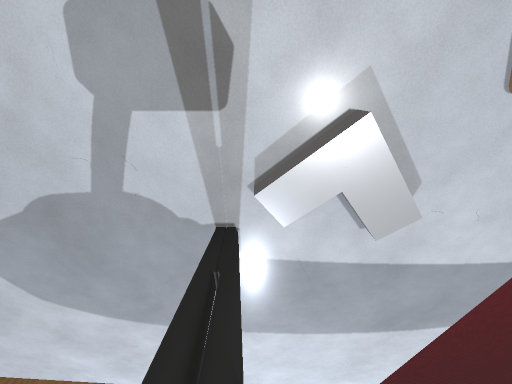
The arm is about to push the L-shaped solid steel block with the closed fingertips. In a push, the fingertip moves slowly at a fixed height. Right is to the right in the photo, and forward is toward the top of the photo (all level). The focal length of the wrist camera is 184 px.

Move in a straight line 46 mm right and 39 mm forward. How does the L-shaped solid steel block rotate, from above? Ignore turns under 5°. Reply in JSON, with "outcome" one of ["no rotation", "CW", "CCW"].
{"outcome": "CW"}
